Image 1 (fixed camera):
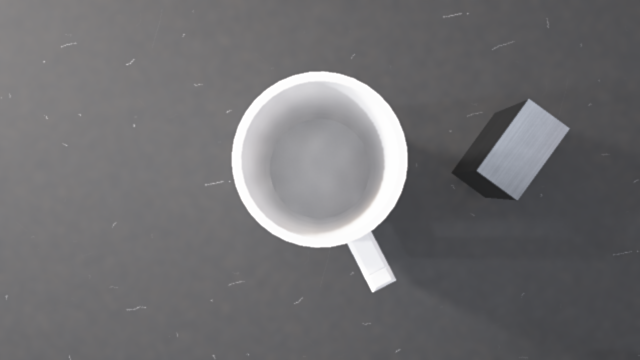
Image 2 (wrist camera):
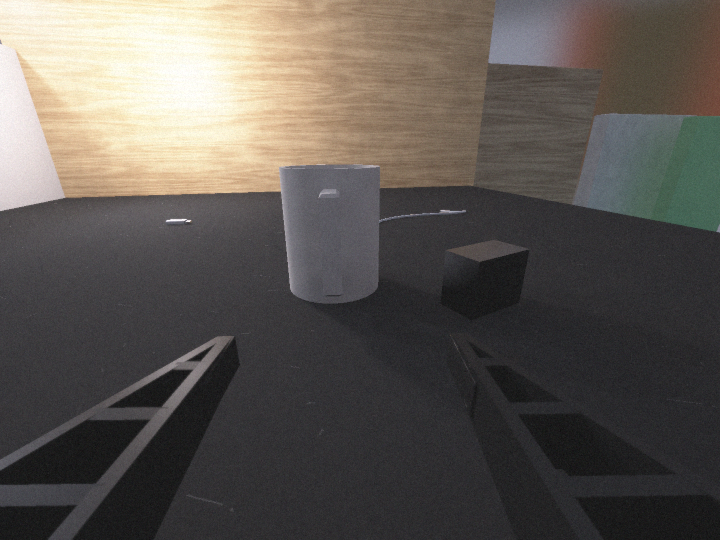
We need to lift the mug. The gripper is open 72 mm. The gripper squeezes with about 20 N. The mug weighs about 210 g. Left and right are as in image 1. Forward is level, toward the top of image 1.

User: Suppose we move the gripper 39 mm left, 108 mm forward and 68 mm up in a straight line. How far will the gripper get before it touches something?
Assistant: All the way
